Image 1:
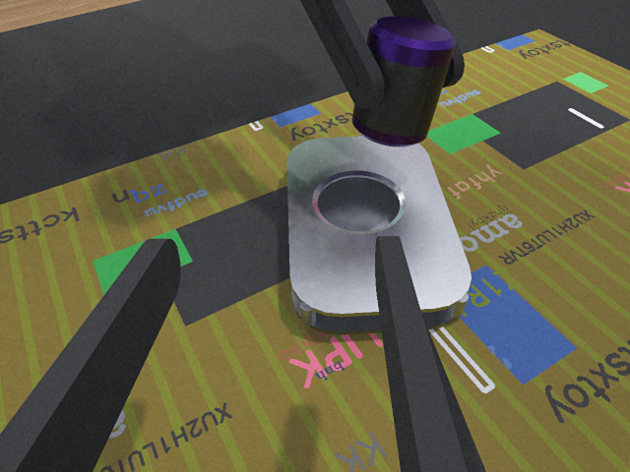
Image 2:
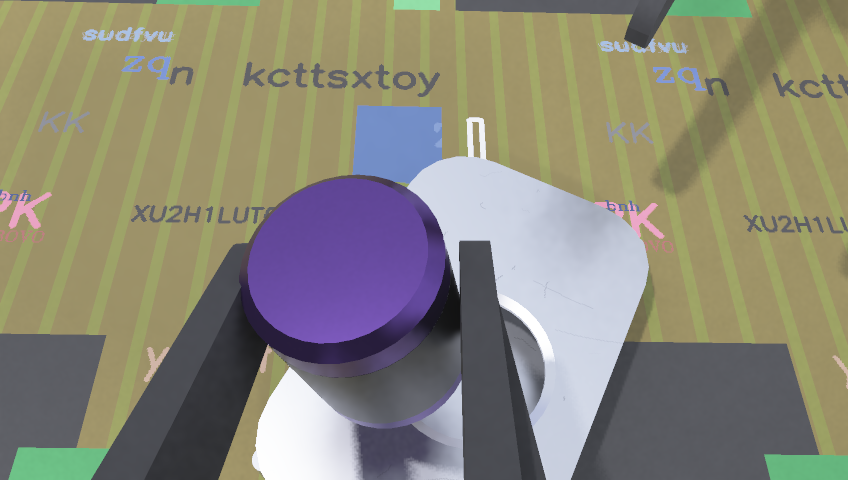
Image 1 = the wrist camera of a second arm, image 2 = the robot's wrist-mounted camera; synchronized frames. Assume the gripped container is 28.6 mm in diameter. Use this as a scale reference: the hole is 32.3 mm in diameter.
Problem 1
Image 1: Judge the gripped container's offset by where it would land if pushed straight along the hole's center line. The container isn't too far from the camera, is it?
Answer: Yes, it is.
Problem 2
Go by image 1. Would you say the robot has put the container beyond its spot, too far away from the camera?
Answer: Yes
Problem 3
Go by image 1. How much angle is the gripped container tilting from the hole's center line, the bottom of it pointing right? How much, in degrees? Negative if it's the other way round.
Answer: -7
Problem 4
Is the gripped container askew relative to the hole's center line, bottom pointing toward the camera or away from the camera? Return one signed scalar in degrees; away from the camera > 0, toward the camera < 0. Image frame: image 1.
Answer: -8
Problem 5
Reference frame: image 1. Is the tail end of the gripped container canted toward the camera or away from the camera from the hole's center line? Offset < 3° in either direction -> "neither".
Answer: Away
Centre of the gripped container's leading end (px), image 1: [388, 130]
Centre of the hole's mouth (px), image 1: [358, 200]
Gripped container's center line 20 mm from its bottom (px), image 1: [401, 78]
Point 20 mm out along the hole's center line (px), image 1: [361, 158]
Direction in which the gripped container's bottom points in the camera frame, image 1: [-0.13, 0.76, 0.64]
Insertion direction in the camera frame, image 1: [0.01, 0.68, 0.73]
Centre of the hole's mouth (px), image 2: [470, 363]
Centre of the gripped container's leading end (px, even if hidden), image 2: [391, 350]
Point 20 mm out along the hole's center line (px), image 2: [479, 324]
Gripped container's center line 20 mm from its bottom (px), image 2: [365, 306]
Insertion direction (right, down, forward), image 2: [-0.03, 0.52, 0.85]
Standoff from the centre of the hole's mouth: 22.4 mm
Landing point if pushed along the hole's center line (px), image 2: [393, 391]
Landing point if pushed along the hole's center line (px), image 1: [382, 176]
